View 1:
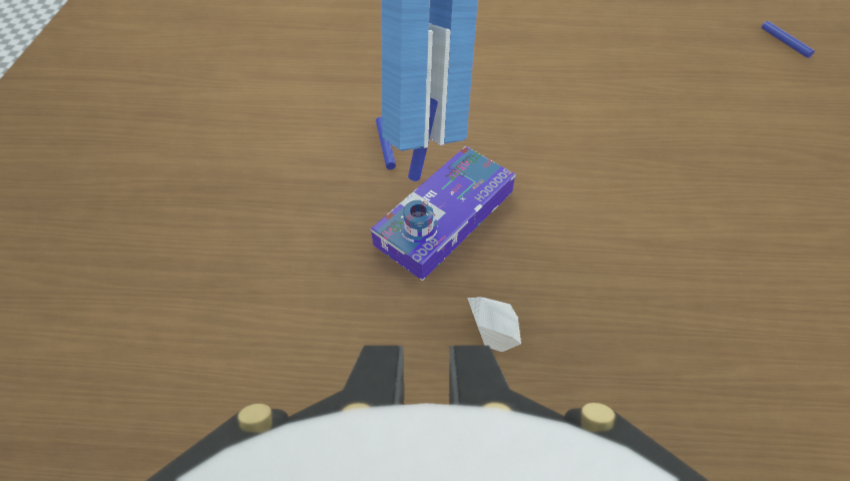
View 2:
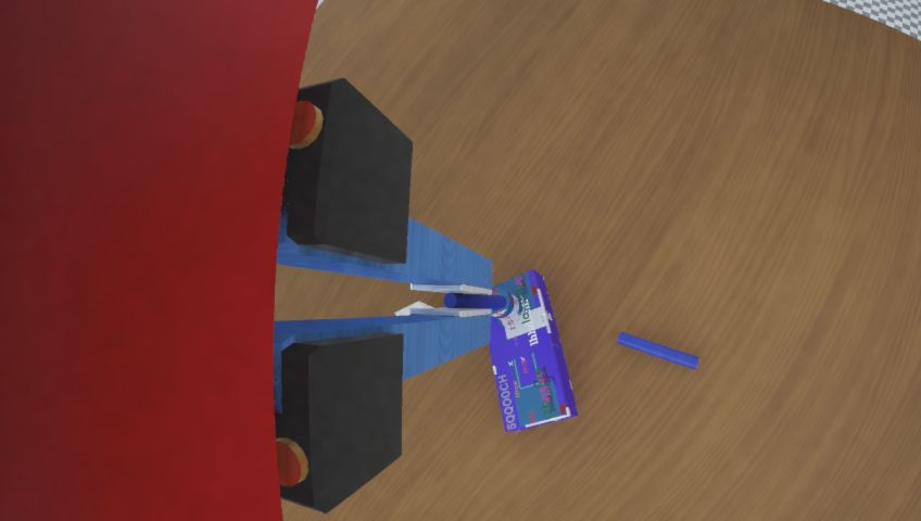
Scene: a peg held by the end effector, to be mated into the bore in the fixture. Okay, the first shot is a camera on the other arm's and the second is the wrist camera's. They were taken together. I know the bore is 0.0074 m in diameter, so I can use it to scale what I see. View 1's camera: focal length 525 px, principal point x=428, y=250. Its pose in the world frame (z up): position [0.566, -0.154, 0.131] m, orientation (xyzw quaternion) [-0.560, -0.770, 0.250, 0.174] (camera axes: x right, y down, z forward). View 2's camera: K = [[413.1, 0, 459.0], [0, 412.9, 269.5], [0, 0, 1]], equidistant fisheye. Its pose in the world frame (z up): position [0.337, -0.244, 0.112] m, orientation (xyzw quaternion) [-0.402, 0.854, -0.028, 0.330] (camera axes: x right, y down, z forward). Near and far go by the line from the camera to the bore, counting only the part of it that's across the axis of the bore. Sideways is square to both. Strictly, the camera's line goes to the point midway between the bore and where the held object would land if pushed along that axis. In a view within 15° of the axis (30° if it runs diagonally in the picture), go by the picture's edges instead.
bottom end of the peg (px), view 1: x=414, y=177
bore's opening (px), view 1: x=418, y=210
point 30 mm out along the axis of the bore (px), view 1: x=416, y=161
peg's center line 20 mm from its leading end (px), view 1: x=422, y=138
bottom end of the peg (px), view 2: x=500, y=302
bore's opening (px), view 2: x=496, y=301
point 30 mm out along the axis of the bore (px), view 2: x=460, y=282
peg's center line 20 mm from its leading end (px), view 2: x=475, y=301
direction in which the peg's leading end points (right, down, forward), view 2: [0.55, 0.08, 0.83]
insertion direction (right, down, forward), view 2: [0.54, 0.31, 0.78]
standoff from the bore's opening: 11.5 mm
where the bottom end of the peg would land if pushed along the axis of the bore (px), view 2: x=512, y=308
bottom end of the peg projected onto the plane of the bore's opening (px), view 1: x=414, y=194

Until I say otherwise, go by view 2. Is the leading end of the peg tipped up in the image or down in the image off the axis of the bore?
up

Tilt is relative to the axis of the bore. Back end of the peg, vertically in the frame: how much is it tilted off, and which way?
12.1°, down

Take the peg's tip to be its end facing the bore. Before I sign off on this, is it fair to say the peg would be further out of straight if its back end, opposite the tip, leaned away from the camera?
No

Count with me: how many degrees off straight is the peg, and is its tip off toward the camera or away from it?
6.4 degrees, away from the camera.

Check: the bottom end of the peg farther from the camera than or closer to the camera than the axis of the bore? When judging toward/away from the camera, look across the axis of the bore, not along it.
closer

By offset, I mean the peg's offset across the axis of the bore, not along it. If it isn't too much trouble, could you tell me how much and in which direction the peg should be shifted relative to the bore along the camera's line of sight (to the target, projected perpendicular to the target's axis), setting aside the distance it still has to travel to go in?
9.1 mm away from the camera

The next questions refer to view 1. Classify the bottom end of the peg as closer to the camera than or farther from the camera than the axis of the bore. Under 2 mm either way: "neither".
farther

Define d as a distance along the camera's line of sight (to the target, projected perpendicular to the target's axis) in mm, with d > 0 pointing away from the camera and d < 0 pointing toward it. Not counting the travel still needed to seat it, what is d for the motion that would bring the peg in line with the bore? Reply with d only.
-9.1
